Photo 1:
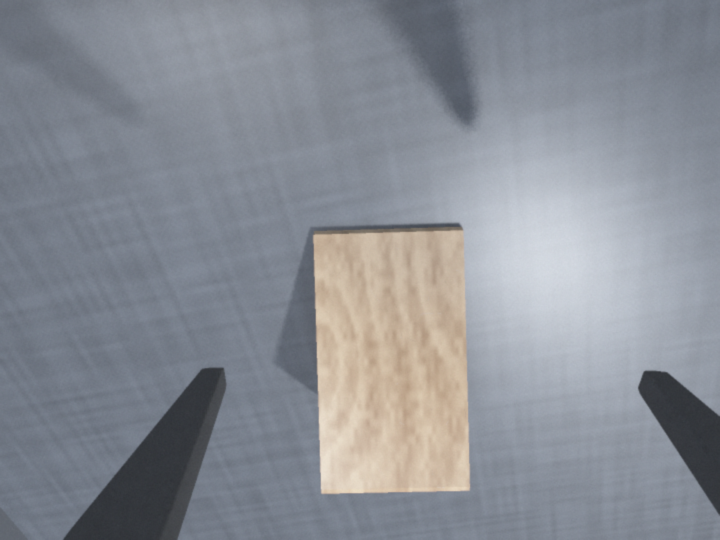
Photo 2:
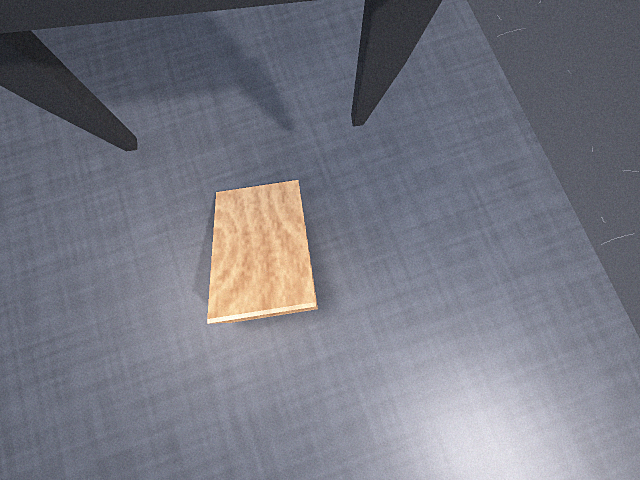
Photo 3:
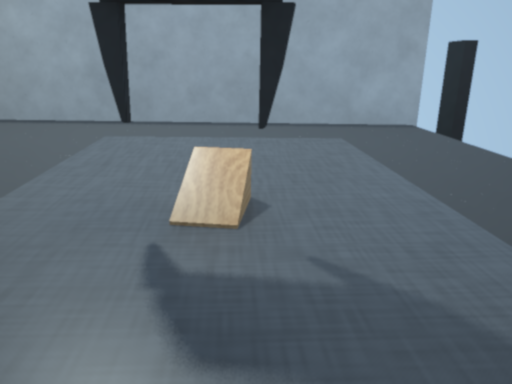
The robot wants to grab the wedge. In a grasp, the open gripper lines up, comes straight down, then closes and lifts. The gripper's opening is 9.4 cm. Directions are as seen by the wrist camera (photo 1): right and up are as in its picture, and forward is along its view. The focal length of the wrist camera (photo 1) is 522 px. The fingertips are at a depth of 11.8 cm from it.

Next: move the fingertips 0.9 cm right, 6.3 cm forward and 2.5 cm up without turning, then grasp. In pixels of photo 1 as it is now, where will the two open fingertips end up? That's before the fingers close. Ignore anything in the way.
[297, 267] and [567, 269]

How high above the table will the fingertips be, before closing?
0.8 cm

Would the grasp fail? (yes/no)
yes
